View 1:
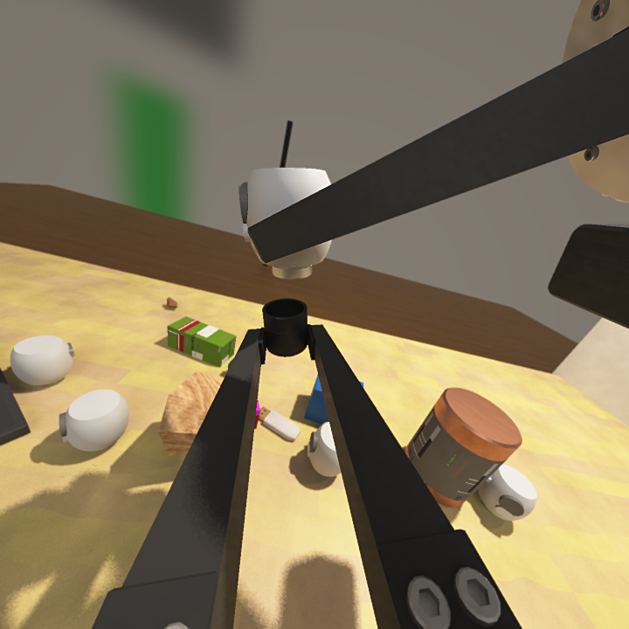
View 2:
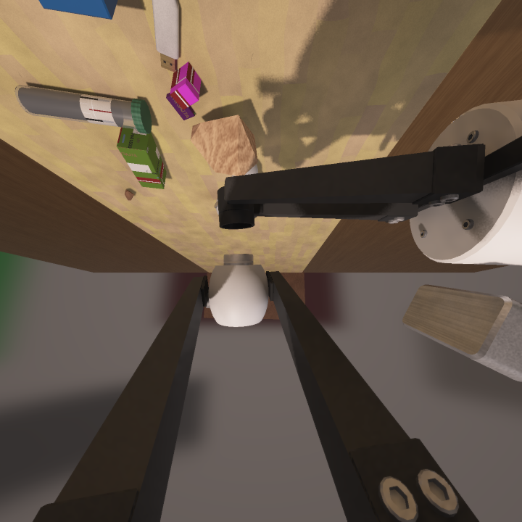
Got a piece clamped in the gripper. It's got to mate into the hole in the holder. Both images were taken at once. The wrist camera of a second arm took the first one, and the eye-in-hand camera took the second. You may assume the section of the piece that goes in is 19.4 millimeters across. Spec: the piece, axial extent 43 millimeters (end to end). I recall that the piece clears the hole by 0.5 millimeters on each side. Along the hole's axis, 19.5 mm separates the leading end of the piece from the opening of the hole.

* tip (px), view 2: (238, 254)

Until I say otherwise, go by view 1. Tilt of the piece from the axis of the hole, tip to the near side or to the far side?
near side
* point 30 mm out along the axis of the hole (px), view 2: (240, 270)
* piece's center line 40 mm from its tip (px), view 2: (239, 315)
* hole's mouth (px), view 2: (237, 226)
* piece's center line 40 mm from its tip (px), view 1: (289, 179)

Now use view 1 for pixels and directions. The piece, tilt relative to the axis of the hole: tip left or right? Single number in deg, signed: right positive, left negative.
-1
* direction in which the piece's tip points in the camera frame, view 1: [0.00, 0.89, 0.45]
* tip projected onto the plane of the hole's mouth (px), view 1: (293, 308)
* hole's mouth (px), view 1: (284, 308)

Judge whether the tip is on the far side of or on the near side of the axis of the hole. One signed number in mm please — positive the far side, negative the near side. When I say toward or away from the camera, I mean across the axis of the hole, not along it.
-1
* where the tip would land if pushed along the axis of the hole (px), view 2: (236, 224)
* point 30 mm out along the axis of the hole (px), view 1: (281, 251)

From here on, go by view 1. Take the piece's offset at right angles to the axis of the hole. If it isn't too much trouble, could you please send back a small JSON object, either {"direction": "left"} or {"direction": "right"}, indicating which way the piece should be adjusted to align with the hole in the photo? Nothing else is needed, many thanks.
{"direction": "left"}

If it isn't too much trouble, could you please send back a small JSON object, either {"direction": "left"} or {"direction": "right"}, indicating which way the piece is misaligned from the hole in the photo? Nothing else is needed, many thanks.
{"direction": "right"}
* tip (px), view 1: (292, 273)
